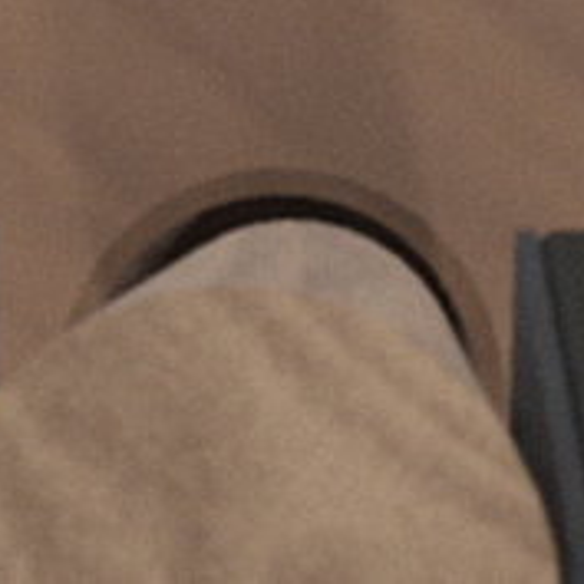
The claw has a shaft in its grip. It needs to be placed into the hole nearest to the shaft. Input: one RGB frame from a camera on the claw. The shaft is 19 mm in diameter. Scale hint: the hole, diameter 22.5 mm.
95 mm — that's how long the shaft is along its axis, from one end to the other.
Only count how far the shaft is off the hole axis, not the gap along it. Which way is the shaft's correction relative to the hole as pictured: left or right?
Left

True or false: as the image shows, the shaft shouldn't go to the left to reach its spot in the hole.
False
